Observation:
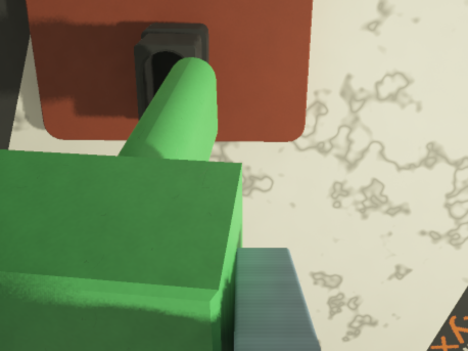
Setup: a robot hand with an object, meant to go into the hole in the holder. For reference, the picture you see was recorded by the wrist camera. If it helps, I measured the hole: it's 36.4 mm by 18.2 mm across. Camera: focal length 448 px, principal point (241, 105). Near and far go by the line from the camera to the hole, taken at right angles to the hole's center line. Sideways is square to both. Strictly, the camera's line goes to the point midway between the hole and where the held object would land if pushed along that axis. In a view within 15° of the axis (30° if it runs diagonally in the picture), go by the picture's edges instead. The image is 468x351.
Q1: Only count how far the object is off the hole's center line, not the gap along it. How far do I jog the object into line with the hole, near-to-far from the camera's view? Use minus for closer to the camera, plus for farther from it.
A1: +10.1 mm
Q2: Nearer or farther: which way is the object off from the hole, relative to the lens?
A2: Nearer
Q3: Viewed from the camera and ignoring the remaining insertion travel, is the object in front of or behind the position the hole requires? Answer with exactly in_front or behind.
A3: in_front
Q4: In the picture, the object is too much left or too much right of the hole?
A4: Too much right
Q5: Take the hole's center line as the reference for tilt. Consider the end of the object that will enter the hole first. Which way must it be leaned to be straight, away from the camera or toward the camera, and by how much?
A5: Away from the camera, 10°
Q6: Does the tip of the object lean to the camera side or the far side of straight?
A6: It leans to the camera side, by 10°.
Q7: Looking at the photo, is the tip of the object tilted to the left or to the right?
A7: To the right.
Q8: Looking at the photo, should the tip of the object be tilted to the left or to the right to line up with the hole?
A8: To the left.
